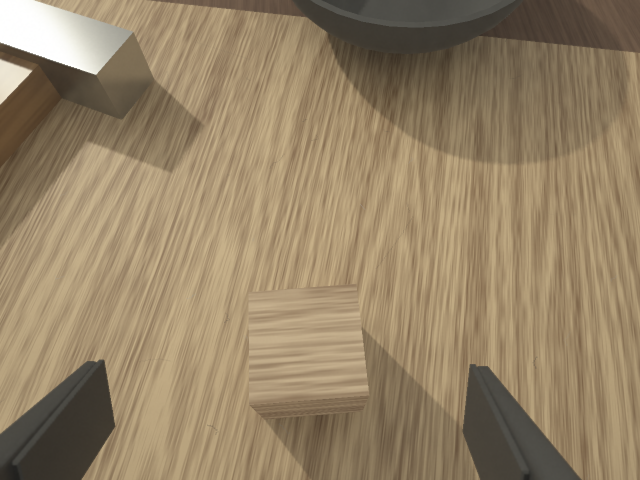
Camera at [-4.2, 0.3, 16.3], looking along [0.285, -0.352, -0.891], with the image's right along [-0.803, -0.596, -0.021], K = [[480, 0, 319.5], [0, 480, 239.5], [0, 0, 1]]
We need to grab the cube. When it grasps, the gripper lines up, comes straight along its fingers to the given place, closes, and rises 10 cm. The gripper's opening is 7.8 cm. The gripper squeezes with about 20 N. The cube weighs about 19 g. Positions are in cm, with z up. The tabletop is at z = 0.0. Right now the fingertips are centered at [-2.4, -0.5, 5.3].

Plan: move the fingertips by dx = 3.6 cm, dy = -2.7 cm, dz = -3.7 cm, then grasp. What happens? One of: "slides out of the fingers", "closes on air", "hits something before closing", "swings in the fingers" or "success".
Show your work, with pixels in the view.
Open fingertips: [144, 277] and [380, 278]
Their height above the table: 1.6 cm
Way in: clear.
The fingers overlap it by 3.1 cm from their tips.
Width at the pads: 3.1 cm
Once gripped, the pads press on it head-on.
Weight: about 19 g
Center of mass: [308, 354]
The pads can hold that.
Answer: success

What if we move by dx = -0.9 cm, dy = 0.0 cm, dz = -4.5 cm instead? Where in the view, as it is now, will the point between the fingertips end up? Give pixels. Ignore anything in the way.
[324, 438]

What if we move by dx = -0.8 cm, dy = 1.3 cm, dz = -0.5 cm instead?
[279, 473]

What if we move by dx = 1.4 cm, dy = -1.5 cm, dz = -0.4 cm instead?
[280, 314]

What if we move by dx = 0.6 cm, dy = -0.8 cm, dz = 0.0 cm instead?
[287, 352]
